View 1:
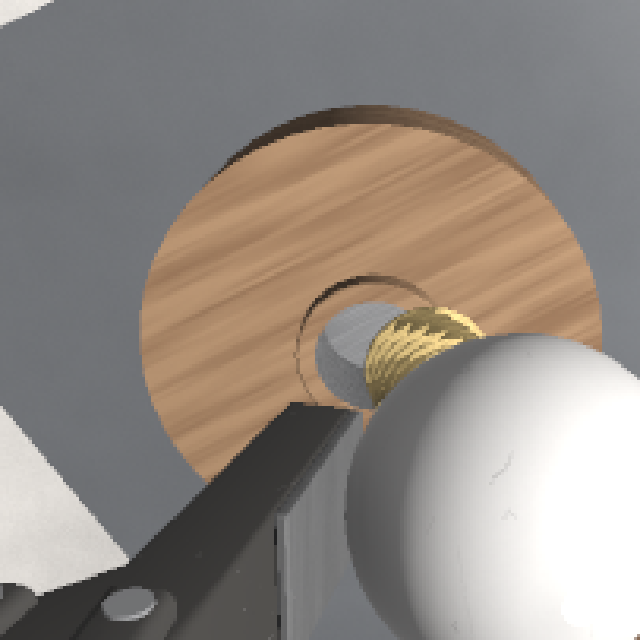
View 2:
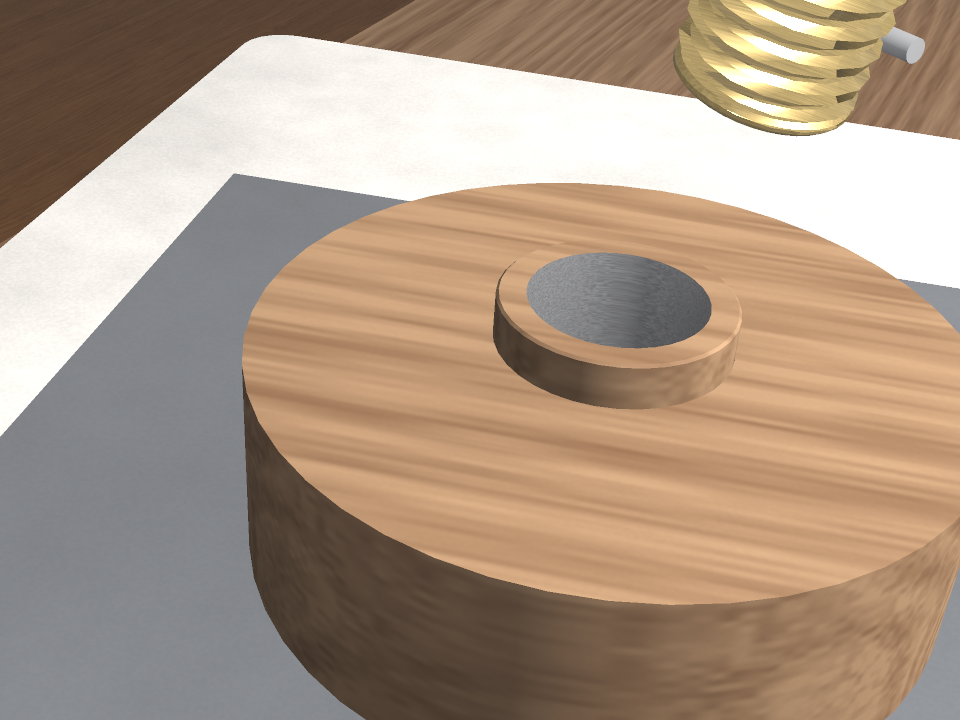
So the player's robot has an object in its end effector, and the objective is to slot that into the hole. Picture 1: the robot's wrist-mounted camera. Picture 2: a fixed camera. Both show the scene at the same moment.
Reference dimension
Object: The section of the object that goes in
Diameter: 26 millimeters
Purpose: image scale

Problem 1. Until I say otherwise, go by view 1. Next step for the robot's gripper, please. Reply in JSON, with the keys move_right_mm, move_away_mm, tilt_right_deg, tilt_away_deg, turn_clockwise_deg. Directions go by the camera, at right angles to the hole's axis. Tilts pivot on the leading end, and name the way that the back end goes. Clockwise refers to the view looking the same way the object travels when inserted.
{"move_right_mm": -10.7, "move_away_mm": 11.4, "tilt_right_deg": -13, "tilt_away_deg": 0, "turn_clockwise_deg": 0}
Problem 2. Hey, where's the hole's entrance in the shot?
[375, 357]
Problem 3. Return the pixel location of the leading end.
[425, 364]
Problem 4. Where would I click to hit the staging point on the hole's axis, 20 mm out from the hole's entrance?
[373, 391]
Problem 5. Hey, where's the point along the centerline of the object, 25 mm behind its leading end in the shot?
[460, 415]
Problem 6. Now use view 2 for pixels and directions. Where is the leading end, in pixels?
[759, 85]
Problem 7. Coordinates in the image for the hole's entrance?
[618, 297]
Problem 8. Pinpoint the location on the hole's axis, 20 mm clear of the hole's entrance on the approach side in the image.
[635, 174]
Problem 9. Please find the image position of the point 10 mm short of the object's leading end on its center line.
[786, 20]
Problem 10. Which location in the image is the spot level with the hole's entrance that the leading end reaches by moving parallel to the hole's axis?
[722, 297]
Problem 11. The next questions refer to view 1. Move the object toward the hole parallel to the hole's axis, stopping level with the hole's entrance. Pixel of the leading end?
[421, 311]
